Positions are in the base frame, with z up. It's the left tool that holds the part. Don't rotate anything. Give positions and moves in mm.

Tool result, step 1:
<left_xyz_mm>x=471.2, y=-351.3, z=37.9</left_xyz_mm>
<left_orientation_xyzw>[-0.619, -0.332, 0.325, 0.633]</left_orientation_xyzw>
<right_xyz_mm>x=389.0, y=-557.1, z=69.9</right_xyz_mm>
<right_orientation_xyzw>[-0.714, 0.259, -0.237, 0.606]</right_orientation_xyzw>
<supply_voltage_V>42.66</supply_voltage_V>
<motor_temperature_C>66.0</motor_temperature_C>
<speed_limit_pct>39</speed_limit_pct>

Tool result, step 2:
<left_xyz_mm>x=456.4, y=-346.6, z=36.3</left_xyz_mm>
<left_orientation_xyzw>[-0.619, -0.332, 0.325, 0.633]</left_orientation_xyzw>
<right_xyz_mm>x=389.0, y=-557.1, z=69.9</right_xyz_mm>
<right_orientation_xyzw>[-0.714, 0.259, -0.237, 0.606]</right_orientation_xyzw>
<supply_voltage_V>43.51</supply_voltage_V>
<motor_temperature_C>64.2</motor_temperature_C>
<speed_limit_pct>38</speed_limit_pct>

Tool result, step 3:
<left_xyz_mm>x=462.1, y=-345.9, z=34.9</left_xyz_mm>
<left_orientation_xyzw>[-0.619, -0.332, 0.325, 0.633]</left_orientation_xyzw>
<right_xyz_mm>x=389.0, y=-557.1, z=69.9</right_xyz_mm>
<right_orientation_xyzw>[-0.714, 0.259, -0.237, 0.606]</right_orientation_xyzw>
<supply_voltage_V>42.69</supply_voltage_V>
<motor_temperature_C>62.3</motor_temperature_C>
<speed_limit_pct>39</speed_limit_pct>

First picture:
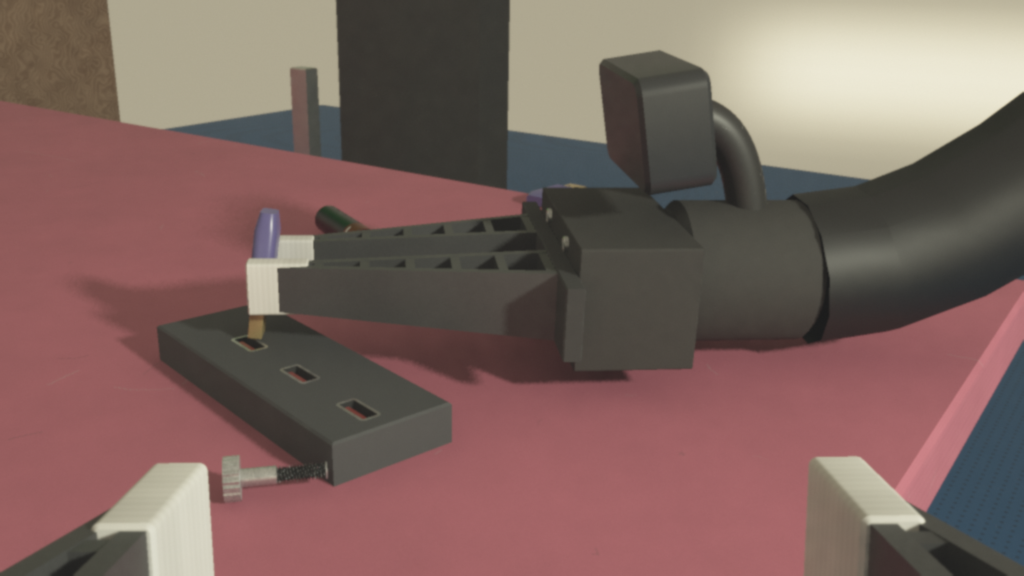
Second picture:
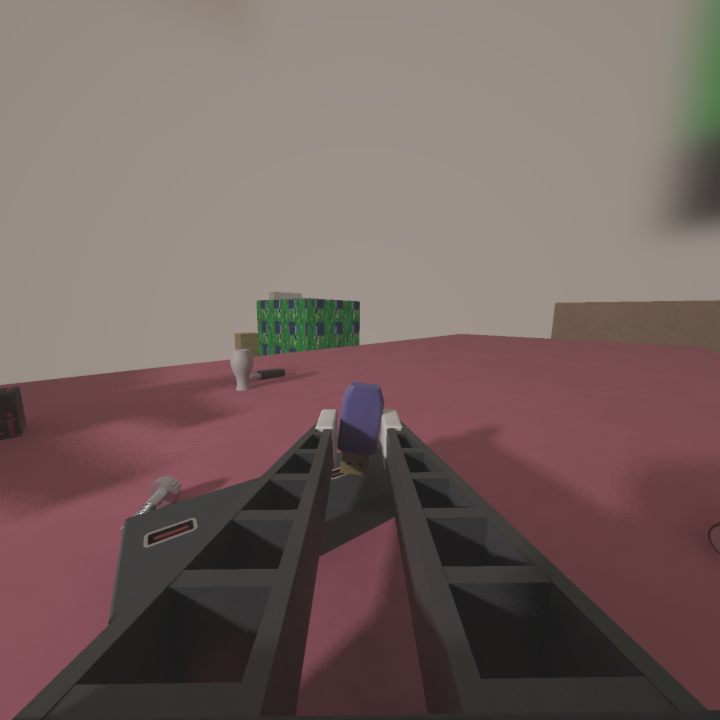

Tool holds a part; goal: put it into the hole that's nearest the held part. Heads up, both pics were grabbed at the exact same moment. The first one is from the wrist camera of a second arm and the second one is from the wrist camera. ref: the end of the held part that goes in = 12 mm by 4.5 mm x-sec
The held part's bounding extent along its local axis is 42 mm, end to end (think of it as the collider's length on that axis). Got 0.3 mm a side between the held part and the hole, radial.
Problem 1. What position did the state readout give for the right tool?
x=389.0, y=-557.1, z=69.9

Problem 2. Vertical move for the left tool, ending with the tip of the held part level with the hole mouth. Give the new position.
x=462.1, y=-345.9, z=33.8

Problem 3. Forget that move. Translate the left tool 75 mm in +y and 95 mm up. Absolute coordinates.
x=462.1, y=-270.9, z=129.9
